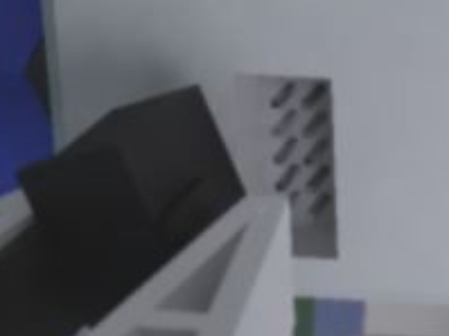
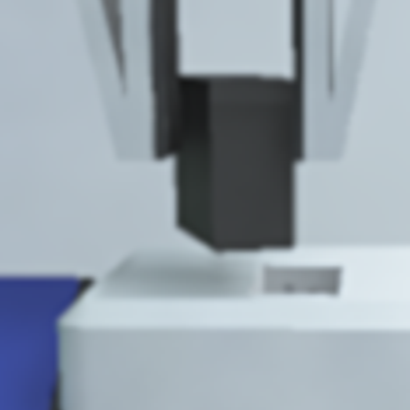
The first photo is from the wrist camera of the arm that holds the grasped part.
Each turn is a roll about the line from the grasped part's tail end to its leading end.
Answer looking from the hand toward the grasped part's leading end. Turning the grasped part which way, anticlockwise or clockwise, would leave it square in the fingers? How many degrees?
clockwise, 20°
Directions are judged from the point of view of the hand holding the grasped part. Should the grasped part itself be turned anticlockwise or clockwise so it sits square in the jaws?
clockwise
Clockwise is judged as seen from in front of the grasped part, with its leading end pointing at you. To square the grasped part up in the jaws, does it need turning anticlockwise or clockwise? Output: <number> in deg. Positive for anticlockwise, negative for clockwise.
20
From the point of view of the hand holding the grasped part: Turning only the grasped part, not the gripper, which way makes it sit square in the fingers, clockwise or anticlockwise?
clockwise
